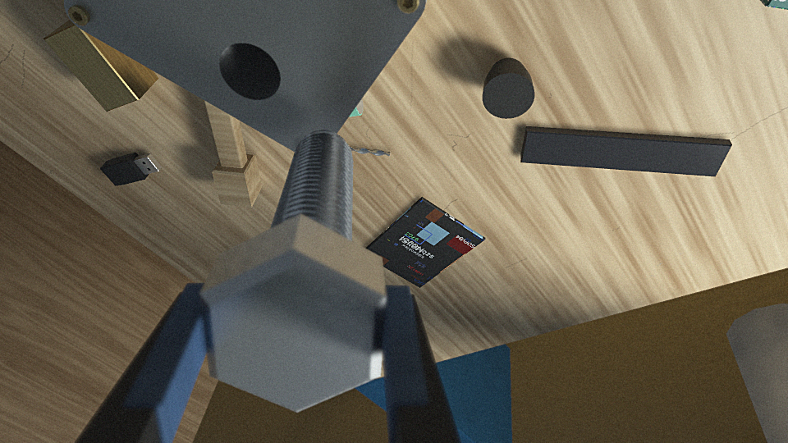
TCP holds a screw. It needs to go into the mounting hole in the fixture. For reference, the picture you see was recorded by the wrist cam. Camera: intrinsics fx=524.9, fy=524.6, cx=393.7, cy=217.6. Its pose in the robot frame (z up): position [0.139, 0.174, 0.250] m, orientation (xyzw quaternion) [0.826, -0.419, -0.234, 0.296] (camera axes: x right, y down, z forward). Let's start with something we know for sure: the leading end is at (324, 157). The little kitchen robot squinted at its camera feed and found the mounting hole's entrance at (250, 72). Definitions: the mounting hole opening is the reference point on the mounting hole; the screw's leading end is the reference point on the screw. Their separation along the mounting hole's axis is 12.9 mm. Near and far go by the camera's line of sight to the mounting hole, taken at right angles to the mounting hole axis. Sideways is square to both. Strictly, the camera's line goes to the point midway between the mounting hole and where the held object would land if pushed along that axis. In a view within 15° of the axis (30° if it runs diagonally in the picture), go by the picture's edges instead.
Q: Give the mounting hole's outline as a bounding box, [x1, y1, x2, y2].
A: [219, 42, 280, 100]
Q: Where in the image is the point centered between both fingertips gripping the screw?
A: (300, 302)
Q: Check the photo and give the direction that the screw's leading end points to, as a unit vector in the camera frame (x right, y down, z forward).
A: [-0.07, -0.44, 0.90]
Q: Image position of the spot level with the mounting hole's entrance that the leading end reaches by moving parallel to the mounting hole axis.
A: (332, 135)
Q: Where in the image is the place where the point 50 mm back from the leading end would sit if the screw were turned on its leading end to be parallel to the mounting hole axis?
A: (281, 267)
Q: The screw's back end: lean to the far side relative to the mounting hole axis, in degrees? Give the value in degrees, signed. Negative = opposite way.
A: -21
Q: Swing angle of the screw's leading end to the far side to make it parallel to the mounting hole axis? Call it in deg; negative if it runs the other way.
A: -21
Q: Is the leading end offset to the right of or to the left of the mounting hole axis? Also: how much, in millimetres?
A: Right, 34.1 mm
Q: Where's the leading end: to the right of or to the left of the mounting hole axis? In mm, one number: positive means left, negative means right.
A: -34.1
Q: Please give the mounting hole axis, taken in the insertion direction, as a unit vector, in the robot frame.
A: [0.00, 0.00, -1.00]
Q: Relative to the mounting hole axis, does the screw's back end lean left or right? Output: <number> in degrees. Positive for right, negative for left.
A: 1
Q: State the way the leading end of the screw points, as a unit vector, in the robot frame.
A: [-0.36, 0.00, -0.93]
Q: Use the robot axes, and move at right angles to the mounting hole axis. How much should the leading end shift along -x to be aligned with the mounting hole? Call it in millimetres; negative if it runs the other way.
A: -4.9
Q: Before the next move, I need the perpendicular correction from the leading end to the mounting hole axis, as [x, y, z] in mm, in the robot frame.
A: [4.9, 34.4, 0.0]
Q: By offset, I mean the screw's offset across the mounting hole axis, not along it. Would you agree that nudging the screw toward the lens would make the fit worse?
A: No
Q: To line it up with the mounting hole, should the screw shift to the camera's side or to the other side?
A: the camera's side
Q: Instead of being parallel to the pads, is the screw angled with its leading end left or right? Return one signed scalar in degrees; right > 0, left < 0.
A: 0
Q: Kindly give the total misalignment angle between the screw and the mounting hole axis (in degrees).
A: 21°
